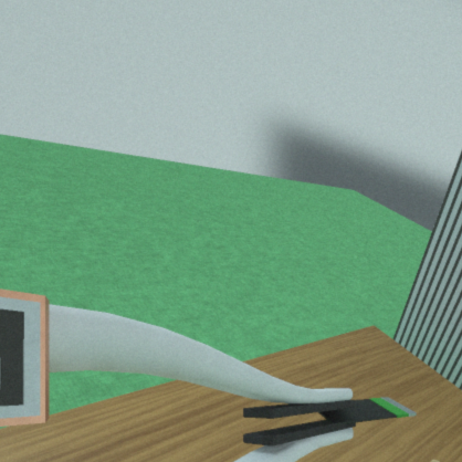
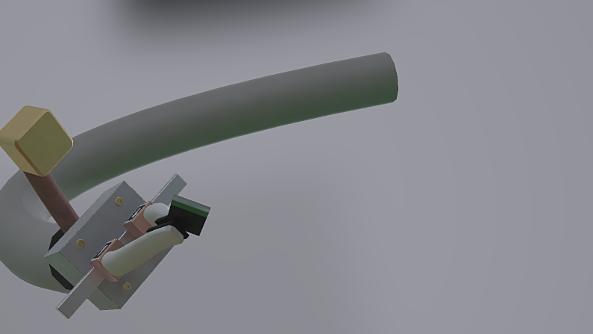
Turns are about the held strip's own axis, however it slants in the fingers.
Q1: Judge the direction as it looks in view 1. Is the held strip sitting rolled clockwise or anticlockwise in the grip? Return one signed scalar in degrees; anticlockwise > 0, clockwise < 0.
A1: -19

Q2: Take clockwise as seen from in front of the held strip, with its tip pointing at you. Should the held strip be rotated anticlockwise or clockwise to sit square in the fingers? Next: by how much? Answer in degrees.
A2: 19° clockwise

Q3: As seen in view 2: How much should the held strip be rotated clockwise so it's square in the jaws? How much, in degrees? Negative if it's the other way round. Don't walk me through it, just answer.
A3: 19

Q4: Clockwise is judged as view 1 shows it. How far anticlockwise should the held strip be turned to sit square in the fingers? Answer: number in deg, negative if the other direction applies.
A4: 19
